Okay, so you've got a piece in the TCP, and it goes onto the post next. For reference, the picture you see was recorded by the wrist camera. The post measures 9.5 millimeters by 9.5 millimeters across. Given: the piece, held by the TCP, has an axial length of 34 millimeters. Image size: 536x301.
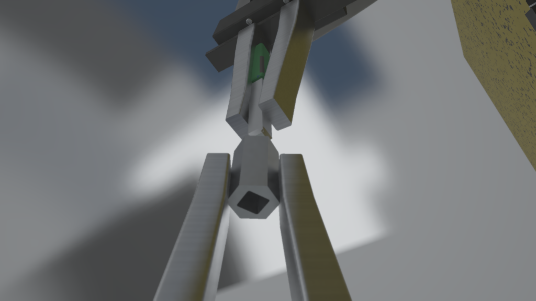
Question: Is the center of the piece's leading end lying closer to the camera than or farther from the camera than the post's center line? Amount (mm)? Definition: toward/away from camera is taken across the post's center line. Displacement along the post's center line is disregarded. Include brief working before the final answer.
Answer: Leading end at (256, 151), post at (260, 138)
Gap along the axis ≈ 13.0 mm
Pushed straight on, it lands at (256, 134)
Its miss has a component of 3.9 px closer to the camera
Scale that way ≈ 1.56 px/mm
Offset = 3.9 / 1.56 = 2.5 mm
Answer: Closer, 2.5 mm

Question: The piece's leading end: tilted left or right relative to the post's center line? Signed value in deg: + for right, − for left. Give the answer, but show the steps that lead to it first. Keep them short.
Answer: Leading end at (256, 151)
30 mm back along its center line: (253, 195)
If it were straight, that would be at (256, 199)
The difference has a component of 2.6 px left
At about 2.48 px/mm, that's 2.6 / 2.48 = 1.0 mm
Its back end leans asin(1.0 / 30) = 2° that way, so its leading end points right
Answer: 2

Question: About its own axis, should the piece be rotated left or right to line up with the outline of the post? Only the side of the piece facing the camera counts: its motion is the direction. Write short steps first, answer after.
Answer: Across its leading end, its midline runs from (239, 143) to (272, 159)
Matched to the post, that would run from (245, 137) to (266, 164)
So it's rolled about 27° left
Answer: Right

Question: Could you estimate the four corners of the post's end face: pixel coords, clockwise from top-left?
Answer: (249, 136), (262, 130), (270, 140), (257, 146)

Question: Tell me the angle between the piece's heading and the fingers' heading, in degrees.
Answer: 4°

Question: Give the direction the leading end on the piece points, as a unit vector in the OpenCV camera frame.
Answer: [0.01, -0.59, 0.80]
